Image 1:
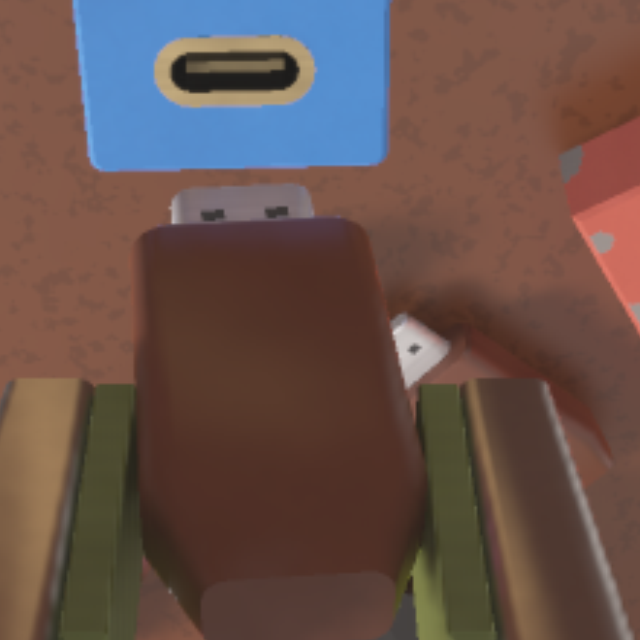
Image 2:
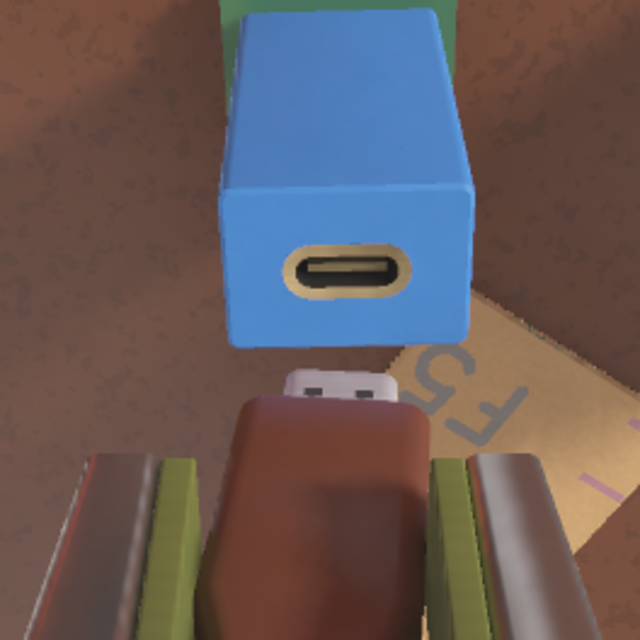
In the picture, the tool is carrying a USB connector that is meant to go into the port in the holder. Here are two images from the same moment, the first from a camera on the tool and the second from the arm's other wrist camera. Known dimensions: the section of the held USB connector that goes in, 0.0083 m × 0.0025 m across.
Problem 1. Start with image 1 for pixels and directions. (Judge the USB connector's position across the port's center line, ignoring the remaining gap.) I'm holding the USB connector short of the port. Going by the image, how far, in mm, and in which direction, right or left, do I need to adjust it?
0.7 mm, left

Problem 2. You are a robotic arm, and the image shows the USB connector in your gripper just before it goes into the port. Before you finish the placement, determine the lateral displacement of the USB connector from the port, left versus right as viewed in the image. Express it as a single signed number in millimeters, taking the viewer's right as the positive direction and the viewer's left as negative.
+0.7 mm

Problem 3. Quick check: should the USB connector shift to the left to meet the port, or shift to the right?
It should shift to the left.

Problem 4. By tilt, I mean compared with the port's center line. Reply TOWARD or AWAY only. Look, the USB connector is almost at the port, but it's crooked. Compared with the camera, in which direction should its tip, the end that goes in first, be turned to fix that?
AWAY

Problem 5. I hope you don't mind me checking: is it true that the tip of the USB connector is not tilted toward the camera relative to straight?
No

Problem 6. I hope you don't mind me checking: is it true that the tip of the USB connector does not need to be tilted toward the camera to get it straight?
Yes

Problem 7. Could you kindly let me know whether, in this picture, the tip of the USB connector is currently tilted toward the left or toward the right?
The tip is tilted toward the left.

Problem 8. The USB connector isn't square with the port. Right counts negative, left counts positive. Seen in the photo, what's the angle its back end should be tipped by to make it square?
5°
